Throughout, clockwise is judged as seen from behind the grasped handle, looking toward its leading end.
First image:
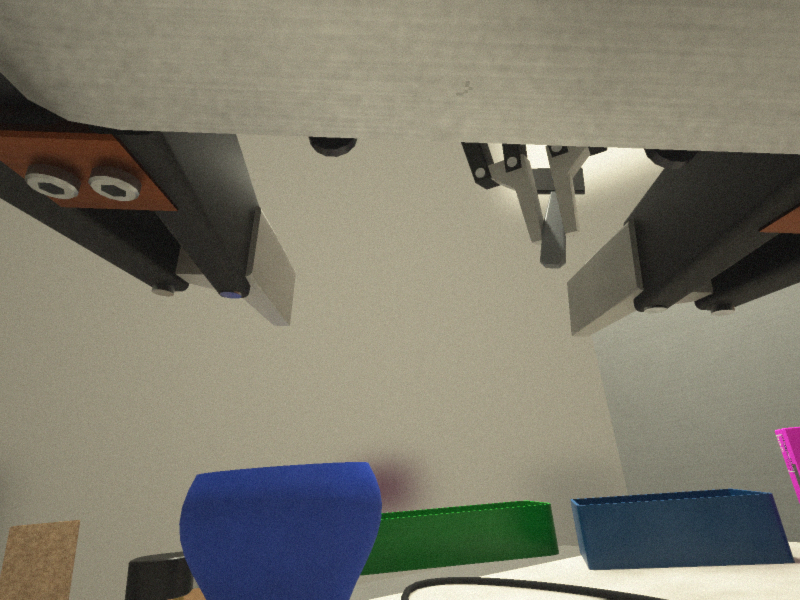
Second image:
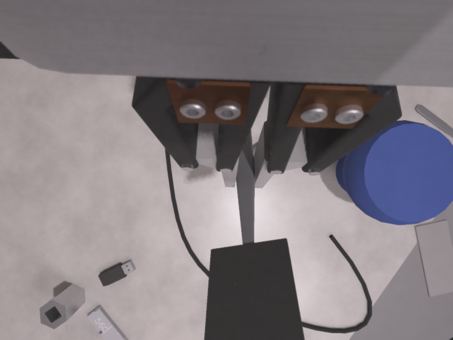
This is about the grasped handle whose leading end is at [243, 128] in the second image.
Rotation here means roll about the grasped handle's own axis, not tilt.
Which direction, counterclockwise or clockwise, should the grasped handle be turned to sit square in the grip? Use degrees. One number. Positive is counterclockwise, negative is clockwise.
-18.1
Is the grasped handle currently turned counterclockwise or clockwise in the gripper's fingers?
counterclockwise
